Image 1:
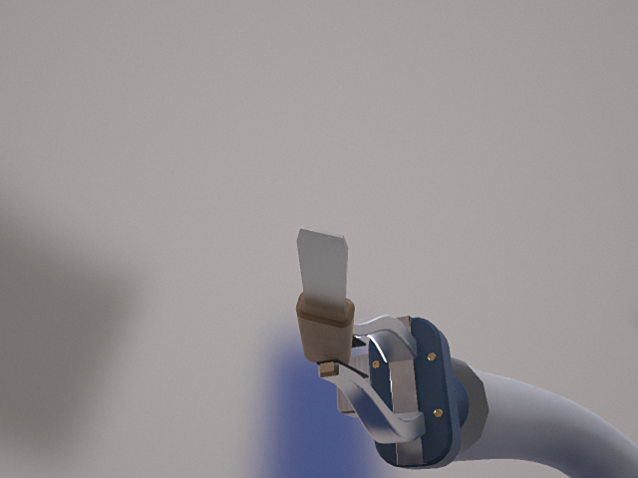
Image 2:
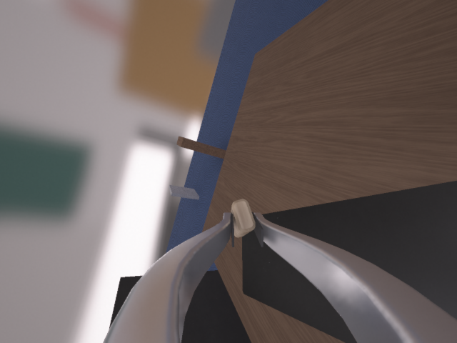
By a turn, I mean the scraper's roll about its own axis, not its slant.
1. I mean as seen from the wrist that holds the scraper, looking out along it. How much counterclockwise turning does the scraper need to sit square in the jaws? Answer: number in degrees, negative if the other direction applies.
-17
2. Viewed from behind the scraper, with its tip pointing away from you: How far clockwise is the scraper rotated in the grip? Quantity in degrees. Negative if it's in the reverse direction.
-17
